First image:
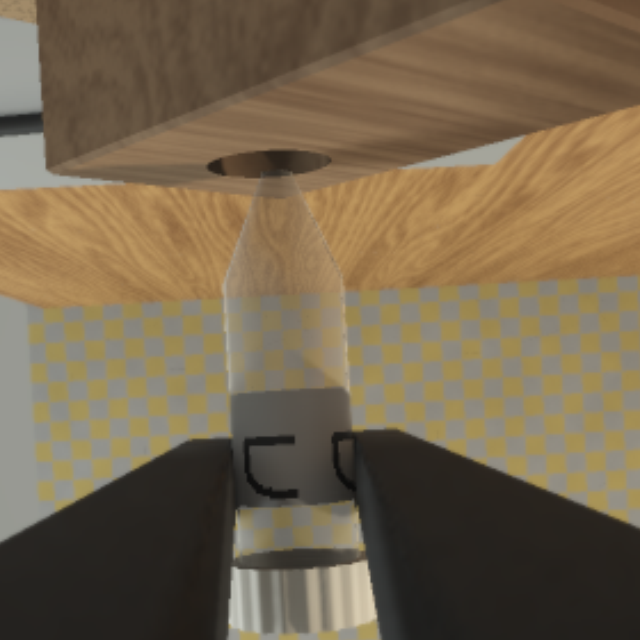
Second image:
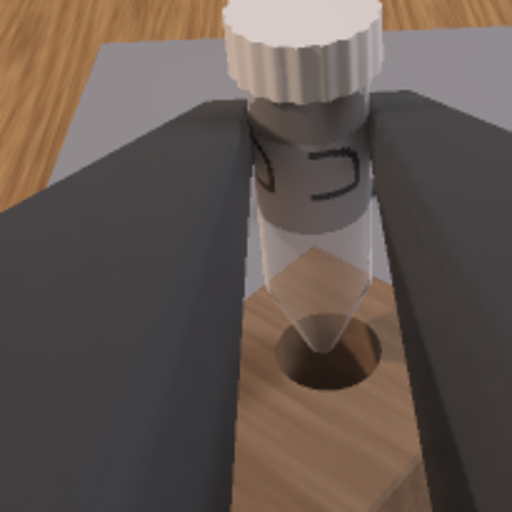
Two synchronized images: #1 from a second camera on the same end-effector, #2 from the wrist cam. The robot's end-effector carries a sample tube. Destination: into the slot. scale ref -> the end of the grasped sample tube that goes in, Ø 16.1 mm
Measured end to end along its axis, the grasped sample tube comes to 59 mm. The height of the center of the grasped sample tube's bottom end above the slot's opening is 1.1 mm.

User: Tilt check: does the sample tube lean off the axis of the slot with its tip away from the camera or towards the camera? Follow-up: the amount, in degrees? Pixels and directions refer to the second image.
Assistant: 2° away
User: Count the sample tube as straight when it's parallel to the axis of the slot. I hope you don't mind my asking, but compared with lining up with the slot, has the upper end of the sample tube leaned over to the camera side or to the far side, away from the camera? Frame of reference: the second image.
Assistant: Camera side
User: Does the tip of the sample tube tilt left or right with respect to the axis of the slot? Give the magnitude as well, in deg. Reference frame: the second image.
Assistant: 0°
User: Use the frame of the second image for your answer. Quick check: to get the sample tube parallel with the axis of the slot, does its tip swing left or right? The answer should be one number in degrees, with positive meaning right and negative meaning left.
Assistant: 0
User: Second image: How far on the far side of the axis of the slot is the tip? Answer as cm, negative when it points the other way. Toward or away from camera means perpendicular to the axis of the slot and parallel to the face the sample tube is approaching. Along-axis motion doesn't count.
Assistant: 0.03
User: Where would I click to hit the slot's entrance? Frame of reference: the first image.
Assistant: [269, 164]
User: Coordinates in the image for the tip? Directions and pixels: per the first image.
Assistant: [276, 173]
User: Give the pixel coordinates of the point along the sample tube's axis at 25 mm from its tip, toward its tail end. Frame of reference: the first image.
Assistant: [287, 359]
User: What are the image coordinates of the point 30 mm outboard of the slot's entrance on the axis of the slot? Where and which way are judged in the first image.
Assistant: [281, 389]
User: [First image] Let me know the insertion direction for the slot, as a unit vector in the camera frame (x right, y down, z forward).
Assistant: [-0.05, -1.00, -0.03]
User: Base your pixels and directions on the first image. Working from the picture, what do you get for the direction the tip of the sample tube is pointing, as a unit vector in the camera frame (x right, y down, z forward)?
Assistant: [-0.06, -1.00, 0.01]
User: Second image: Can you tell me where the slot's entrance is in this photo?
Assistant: [328, 350]
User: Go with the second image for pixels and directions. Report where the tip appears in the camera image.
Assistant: [322, 343]
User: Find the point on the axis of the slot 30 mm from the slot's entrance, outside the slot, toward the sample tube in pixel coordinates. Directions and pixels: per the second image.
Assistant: [321, 195]
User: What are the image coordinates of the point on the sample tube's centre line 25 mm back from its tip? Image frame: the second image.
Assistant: [314, 220]
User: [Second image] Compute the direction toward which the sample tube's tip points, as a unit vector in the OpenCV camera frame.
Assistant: [0.06, 0.85, 0.52]
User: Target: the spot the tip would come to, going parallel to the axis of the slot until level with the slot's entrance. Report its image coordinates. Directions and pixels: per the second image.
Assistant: [322, 348]
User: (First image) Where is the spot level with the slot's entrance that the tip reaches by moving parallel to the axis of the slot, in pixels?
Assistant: [276, 164]
